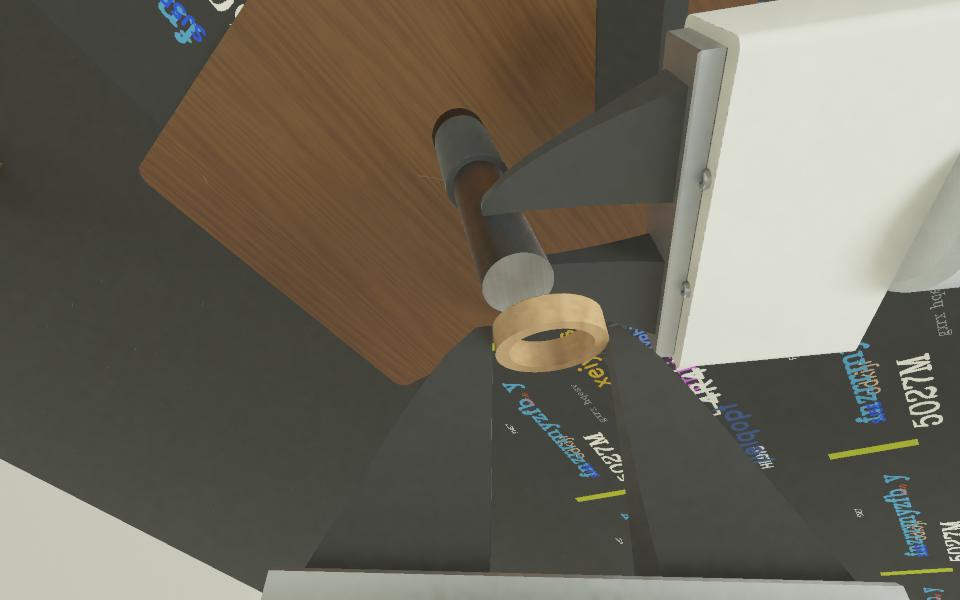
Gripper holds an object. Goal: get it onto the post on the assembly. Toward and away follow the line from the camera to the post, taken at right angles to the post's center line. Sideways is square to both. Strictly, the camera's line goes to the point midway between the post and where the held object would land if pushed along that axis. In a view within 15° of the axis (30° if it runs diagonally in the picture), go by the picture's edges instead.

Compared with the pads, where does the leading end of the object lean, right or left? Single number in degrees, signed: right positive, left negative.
-7
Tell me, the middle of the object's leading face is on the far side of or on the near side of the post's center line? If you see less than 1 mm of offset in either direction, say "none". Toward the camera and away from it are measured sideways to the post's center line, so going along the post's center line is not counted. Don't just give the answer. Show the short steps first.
Leading end at (546, 322), post at (518, 284)
Gap along the axis ≈ 14.5 mm
Pushed straight on, it lands at (530, 286)
Its miss has a component of 6.9 px to the far side
Scale that way ≈ 3.06 px/mm
Offset = 6.9 / 3.06 = 2.3 mm
Answer: far side
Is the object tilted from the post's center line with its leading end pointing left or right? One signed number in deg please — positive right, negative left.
11
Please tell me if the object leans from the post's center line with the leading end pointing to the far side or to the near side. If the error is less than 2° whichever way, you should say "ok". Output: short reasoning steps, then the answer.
If it were straight, the object would be seen about 44° from end-on
It's seen about 62° from end-on
Its rear end leans 62 - 44 = 18° to the far side, so its leading end points to the near side
Answer: near side
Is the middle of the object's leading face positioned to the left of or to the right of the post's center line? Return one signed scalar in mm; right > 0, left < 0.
2.7
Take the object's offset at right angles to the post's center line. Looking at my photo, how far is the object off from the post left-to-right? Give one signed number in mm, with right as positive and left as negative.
+2.7 mm
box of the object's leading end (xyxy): [492, 292, 601, 346]
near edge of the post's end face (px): (506, 256)
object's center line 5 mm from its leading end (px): (550, 341)
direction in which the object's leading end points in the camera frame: [-0.09, -0.85, 0.52]
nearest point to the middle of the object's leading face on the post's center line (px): (533, 320)
